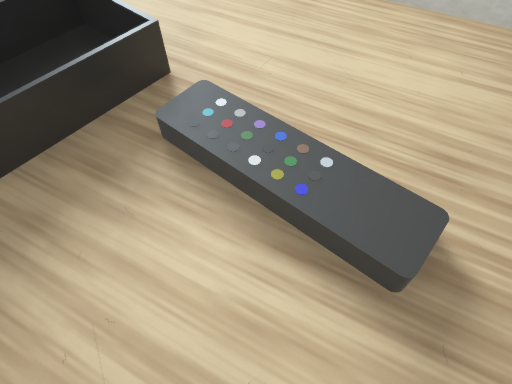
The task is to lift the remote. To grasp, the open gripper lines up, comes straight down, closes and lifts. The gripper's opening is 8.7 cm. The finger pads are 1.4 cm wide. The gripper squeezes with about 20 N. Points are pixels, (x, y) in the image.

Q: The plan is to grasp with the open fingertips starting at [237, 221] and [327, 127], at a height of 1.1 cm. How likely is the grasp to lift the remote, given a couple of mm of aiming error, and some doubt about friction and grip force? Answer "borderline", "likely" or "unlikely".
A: likely
